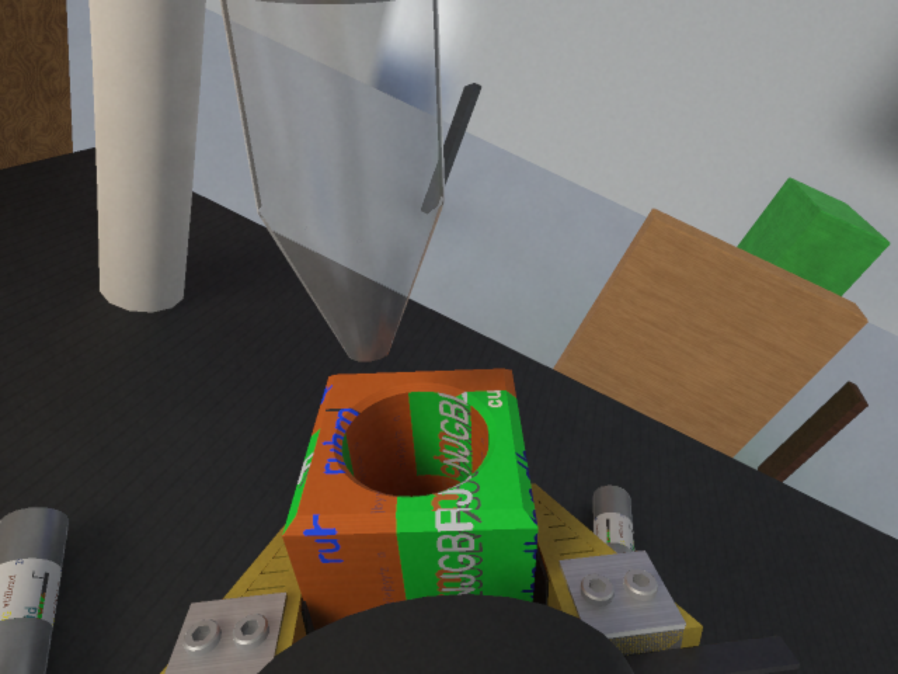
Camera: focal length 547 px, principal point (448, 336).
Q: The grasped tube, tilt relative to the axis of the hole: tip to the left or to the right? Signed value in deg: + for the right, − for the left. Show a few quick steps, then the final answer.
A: Tip at (368, 352)
30 mm back along its center line: (350, 172)
If it were straight, that would be at (342, 180)
The difference has a component of 7.2 px to the right
At about 6.91 px/mm, that's 7.2 / 6.91 = 1.0 mm
Its rear end leans asin(1.0 / 30) = 2° that way, so its tip points to the left
=> -2

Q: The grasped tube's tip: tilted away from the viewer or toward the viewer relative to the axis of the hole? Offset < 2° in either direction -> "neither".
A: toward
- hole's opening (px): (415, 432)
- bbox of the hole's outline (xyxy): [340, 386, 489, 490]
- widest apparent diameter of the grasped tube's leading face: 41 px
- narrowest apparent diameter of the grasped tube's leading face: 18 px
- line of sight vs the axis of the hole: 47°
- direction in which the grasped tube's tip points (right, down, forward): [0.03, 0.91, 0.42]
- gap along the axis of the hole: 21.0 mm
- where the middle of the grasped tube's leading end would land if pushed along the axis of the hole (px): (381, 440)
